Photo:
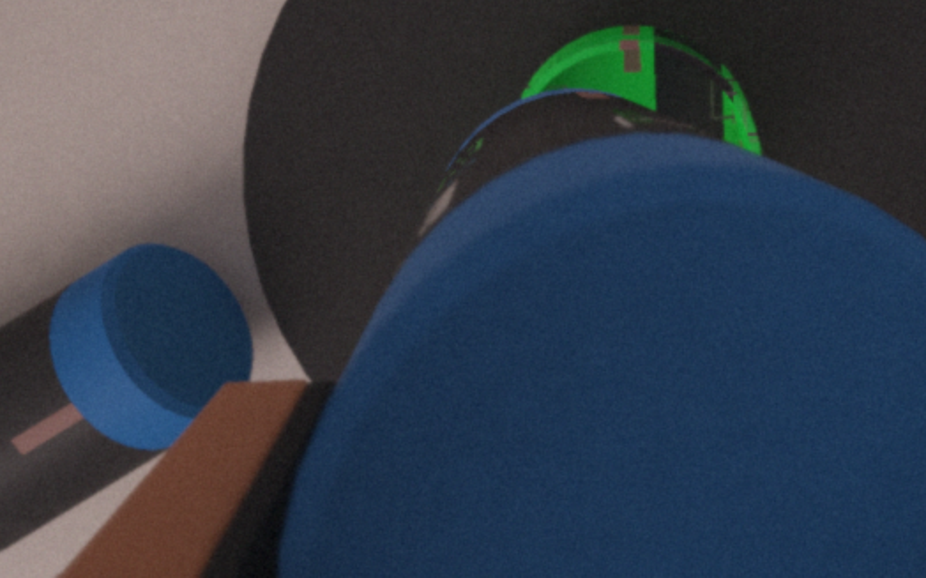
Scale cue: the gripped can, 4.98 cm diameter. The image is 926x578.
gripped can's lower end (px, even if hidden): [573, 221]
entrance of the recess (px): [631, 171]
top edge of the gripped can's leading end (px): [571, 98]
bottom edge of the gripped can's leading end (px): [574, 343]
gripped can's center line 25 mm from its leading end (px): [584, 252]
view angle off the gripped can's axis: 12°
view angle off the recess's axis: 12°
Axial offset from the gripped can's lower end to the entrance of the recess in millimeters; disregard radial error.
Can't tell exactly when looking along the axis: probably 39 to 60 mm. A look from the side would help.
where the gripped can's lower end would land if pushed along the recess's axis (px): [589, 170]
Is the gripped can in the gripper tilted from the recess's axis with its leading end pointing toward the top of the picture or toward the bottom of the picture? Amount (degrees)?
down, 4°
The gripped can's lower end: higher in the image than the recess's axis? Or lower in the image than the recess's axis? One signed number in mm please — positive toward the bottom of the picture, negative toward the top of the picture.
0
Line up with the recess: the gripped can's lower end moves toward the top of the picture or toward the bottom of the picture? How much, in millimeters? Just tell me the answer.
0 mm
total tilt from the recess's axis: 10°
